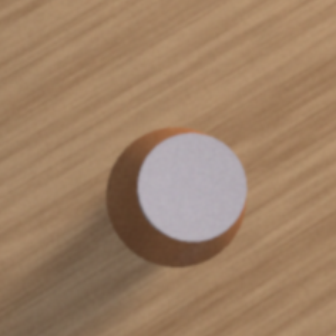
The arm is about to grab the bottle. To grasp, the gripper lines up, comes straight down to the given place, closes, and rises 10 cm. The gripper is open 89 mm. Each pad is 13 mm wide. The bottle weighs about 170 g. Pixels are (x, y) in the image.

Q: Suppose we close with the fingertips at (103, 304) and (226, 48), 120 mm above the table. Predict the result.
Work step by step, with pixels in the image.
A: Way in: clear.
The fingers overlap it by 22 mm from their tips.
Width at the pads: 27 mm
Once gripped, the pads press on it about 5° from head-on.
Weight: about 170 g
Center of mass: (167, 201), 7 mm horizontally from the middle of where it's gripped
The pads can hold that.
Answer: It's held firmly, and lifts cleanly.
